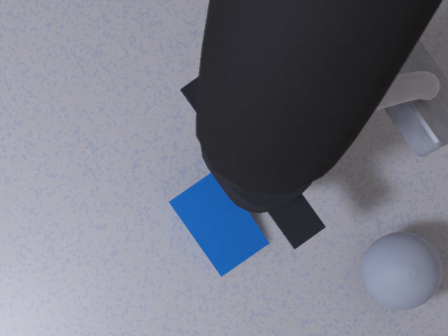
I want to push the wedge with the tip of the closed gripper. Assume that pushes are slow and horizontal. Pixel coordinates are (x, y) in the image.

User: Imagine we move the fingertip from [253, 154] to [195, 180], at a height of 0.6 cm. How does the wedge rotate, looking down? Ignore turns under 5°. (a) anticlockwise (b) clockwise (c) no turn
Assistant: a
